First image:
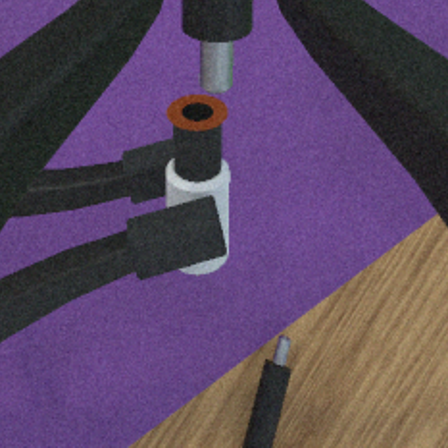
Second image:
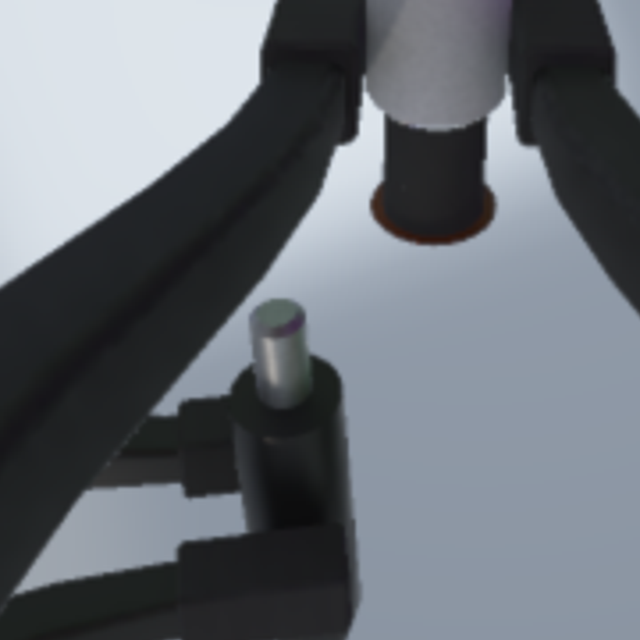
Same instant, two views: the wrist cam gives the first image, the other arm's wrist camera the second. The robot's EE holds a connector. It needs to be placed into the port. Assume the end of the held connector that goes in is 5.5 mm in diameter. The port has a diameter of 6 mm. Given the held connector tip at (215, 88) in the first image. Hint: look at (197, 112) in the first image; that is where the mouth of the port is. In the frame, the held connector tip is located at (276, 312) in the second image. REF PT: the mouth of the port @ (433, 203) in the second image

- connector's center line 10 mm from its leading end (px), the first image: (216, 32)
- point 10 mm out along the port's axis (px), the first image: (197, 65)
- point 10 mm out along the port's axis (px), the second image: (431, 287)
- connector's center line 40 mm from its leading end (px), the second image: (307, 582)
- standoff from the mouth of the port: 14.4 mm
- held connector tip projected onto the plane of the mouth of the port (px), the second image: (271, 193)
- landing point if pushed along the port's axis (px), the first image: (215, 161)
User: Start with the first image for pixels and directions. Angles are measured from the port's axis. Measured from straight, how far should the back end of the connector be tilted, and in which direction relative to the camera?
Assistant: 3°, toward the camera
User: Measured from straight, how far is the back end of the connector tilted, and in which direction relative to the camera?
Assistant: 3°, away from the camera
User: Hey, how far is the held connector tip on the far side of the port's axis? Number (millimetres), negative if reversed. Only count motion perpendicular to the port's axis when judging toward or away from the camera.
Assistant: -14.5
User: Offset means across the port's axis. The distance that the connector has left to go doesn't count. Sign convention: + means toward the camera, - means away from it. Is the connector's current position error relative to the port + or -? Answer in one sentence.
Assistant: The error is +.
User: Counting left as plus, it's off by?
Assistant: -3.3 mm
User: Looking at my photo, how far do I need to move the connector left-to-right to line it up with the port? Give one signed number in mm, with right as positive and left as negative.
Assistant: -3.3 mm
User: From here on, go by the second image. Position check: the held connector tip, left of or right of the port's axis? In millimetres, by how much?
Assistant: left, 14.7 mm
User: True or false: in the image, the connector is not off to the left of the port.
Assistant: False
